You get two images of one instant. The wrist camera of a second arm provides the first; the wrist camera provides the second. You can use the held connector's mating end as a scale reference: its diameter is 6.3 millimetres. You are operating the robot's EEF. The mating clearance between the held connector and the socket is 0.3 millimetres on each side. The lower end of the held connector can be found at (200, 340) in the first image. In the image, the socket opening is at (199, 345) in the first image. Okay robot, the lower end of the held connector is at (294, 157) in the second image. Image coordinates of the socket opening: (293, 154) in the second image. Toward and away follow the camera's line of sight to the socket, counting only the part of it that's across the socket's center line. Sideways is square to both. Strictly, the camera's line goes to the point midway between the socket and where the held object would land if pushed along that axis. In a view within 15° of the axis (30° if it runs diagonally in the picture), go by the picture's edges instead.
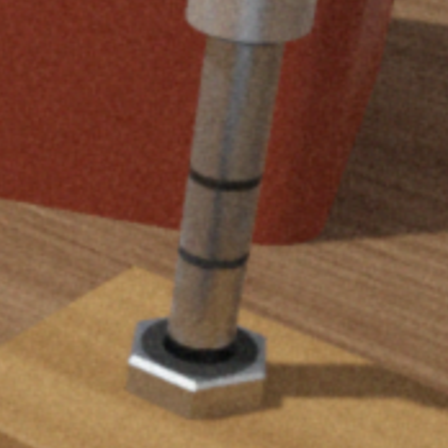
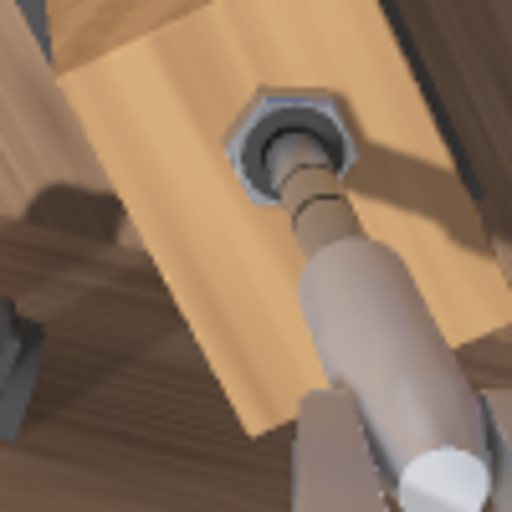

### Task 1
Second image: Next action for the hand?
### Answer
It's lined up and straight, so slide it straight in.
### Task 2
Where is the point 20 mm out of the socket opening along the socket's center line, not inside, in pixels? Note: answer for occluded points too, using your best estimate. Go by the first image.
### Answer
(230, 144)
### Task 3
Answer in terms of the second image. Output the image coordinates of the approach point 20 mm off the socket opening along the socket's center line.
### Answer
(330, 236)
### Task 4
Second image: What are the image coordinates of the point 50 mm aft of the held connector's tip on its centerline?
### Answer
(407, 407)
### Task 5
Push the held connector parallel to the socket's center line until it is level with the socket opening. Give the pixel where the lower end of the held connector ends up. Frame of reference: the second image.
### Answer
(293, 154)
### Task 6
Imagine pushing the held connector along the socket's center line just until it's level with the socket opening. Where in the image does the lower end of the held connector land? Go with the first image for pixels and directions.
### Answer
(199, 345)
